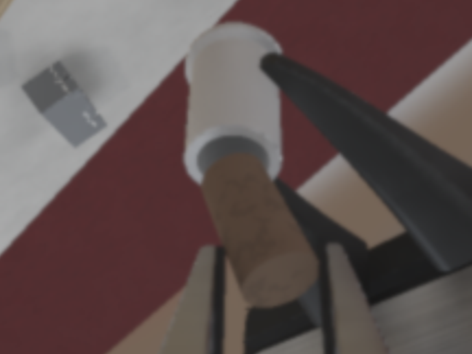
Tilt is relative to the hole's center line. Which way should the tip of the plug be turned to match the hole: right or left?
Right
